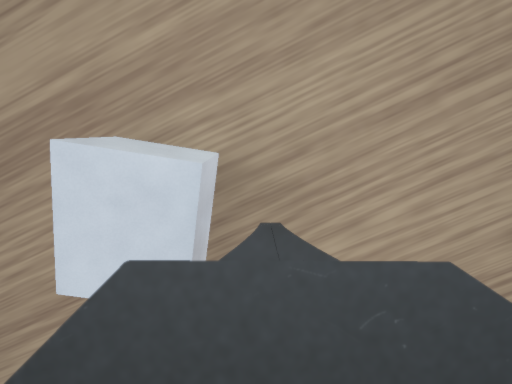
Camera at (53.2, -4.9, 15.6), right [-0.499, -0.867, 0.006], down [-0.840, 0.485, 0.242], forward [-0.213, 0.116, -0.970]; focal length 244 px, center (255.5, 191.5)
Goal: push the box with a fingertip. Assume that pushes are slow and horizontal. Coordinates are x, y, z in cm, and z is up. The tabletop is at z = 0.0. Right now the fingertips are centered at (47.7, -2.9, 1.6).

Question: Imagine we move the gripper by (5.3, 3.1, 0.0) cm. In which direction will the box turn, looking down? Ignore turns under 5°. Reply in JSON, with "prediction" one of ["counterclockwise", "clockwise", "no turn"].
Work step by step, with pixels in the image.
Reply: The push goes from (270, 227) to (179, 178).
In the image, it goes mostly left.
The center of mass is at (147, 214). Projected to the push's height, it's at (154, 209).
The push's line passes above the center of mass.
Pushing left, above the center of mass, turns it counterclockwise.
Answer: {"prediction": "counterclockwise"}
